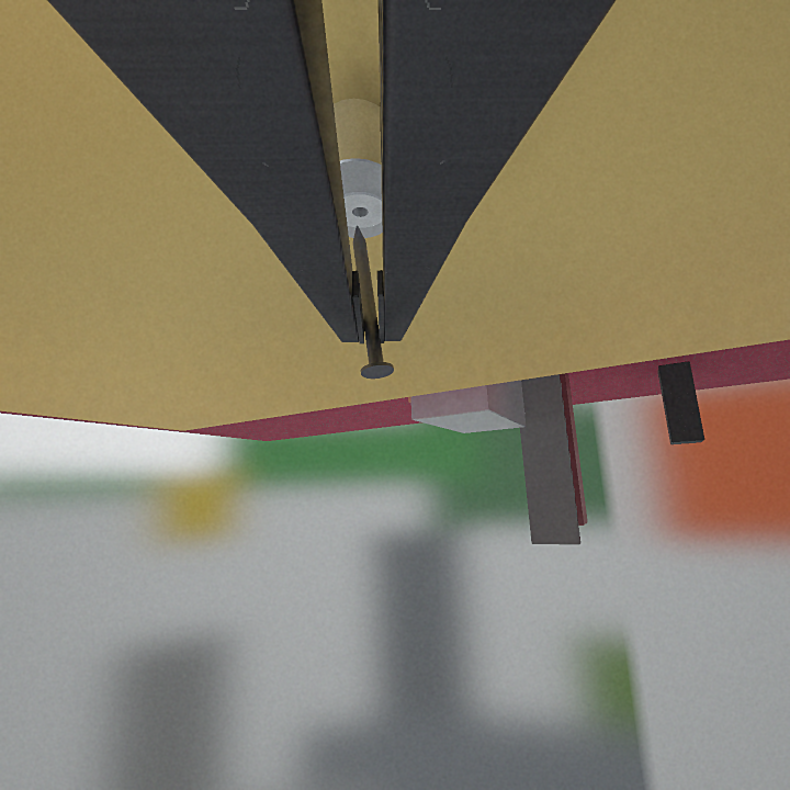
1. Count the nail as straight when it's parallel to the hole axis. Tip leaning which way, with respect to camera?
Away from the camera.
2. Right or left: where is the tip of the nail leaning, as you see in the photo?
left
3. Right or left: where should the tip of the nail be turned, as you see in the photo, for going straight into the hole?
right
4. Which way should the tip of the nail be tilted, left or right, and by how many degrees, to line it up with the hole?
Right, 5 degrees
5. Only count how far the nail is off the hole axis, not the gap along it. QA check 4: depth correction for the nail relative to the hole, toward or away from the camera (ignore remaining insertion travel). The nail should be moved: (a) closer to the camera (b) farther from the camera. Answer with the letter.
b
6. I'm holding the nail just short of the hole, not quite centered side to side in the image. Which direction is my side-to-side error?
Leftward.
